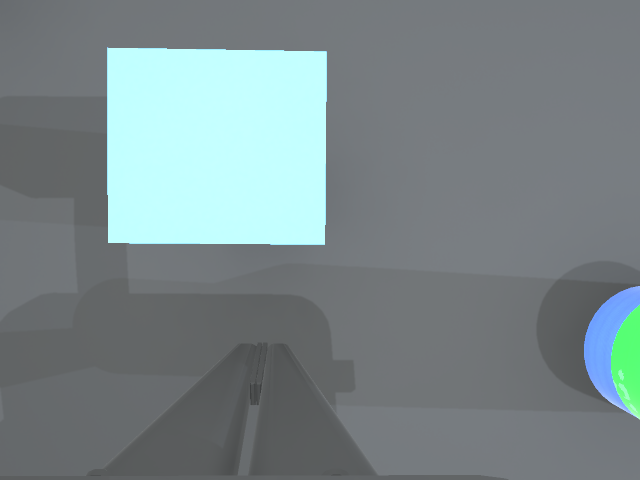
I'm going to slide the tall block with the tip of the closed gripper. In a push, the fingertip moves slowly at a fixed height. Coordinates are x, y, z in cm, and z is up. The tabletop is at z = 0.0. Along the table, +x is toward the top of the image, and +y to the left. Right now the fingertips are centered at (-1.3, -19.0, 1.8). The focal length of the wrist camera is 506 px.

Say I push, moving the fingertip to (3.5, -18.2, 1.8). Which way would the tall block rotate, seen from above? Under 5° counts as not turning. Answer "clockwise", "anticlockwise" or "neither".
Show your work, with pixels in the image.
The push goes from (262, 352) to (234, 186).
In the image, it goes mostly up.
The center of mass is at (253, 179). Projected to the push's height, it's at (263, 189).
The push's line passes left of the center of mass.
Pushing up, left of the center of mass, turns it clockwise.
Answer: clockwise

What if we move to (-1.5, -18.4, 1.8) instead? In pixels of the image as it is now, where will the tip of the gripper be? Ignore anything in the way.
(242, 357)

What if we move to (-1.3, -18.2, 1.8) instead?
(235, 352)
